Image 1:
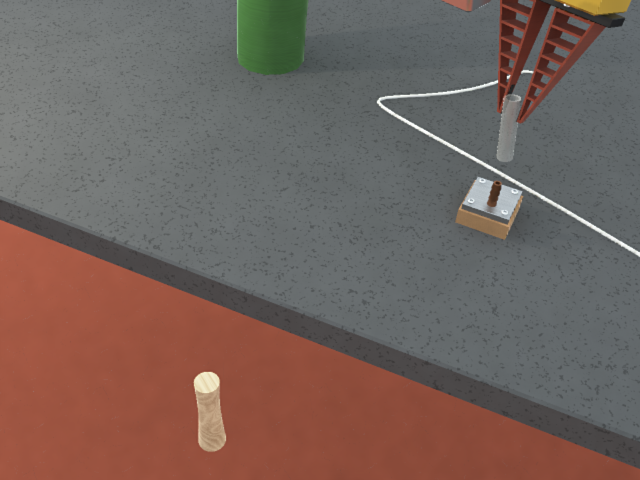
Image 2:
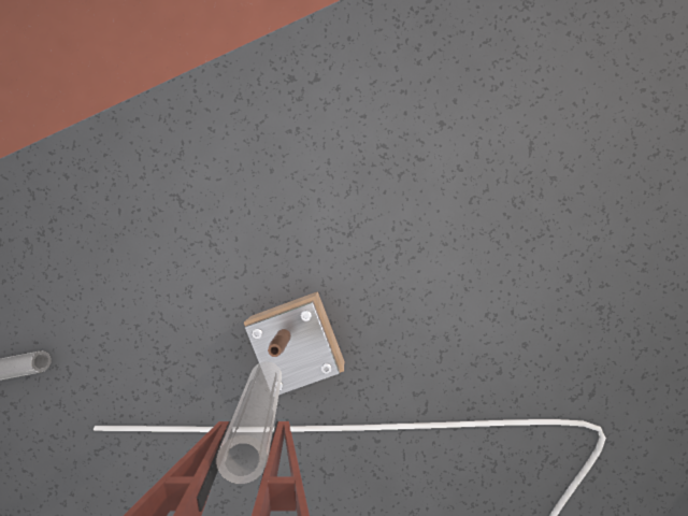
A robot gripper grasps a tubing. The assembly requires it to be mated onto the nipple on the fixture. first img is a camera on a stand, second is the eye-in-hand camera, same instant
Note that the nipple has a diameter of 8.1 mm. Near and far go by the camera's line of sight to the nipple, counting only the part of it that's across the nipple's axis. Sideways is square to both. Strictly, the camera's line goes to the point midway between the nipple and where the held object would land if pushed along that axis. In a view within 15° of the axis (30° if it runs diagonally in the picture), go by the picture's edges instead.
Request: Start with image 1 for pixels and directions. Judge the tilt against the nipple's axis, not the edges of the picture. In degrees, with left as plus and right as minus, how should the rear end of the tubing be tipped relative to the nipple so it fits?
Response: -7°
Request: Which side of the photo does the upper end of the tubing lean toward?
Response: The left.
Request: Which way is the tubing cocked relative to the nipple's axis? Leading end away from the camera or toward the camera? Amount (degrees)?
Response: 2° toward
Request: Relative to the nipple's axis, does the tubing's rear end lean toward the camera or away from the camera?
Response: away
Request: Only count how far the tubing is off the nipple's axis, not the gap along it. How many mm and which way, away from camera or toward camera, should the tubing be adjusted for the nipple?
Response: 2.9 mm toward the camera.
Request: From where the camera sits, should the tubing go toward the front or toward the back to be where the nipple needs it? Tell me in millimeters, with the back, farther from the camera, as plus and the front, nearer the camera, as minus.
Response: -2.9 mm
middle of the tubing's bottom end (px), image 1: [504, 157]
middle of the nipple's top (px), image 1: [497, 183]
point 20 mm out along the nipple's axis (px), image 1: [503, 162]
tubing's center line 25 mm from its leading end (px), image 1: [508, 129]
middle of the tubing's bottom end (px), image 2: [266, 376]
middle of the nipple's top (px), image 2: [274, 350]
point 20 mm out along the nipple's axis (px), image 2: [263, 368]
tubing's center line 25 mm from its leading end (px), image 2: [257, 407]
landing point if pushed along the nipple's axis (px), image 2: [278, 355]
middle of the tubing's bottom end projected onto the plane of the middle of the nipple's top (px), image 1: [497, 180]
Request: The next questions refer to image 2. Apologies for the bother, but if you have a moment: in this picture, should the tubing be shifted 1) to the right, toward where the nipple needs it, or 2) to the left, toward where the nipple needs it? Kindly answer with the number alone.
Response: 2
